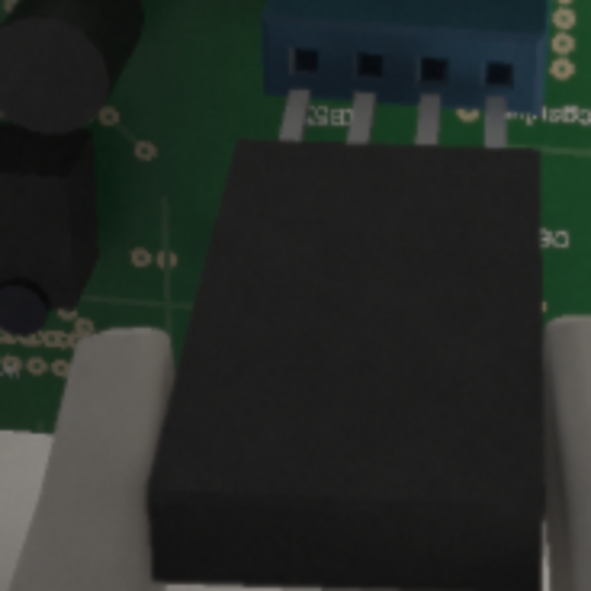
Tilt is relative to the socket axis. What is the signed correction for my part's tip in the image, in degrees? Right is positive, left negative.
4°
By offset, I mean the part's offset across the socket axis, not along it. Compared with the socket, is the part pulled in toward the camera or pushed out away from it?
Pushed out
